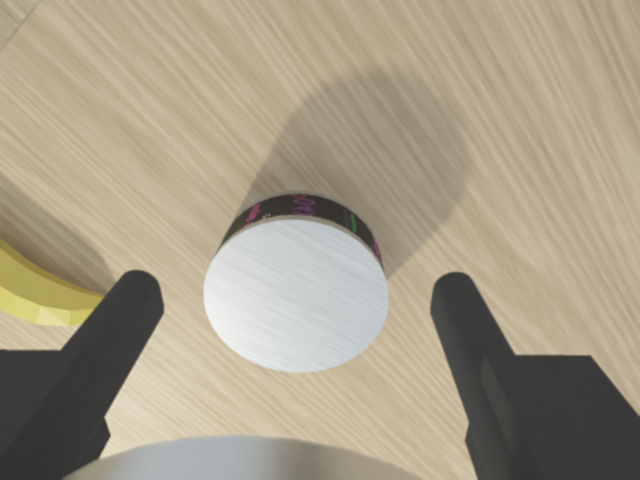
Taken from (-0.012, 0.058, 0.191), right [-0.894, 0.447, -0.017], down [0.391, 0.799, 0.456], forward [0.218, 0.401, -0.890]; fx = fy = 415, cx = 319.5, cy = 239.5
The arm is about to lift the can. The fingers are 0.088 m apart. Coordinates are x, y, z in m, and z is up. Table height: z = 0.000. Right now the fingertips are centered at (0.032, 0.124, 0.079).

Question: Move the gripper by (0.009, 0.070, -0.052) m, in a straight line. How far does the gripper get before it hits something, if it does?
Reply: About 0.074 m
